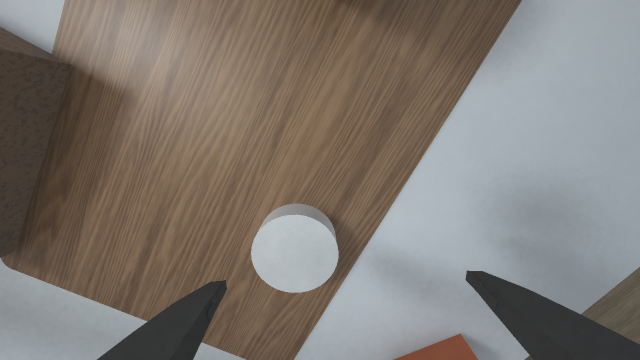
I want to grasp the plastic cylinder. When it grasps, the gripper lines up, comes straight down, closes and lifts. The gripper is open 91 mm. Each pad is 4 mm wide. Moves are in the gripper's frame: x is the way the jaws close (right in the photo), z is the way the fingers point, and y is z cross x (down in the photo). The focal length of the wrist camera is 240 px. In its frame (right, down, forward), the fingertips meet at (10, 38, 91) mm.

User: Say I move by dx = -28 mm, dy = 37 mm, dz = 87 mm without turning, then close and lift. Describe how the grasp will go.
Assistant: It's held firmly, and lifts cleanly.
